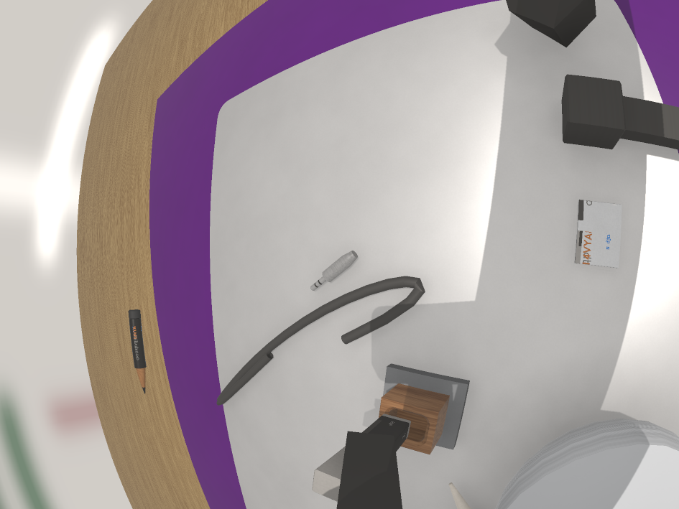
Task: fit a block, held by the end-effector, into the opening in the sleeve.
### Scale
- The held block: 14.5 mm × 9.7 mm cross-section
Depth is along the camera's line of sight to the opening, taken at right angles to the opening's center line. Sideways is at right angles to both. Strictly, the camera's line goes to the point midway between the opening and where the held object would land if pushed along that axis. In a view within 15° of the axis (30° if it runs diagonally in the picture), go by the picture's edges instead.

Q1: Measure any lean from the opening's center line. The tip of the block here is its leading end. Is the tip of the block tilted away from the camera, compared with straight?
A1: Yes
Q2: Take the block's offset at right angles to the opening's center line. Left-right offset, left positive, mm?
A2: 4 mm
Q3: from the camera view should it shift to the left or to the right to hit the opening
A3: to the right
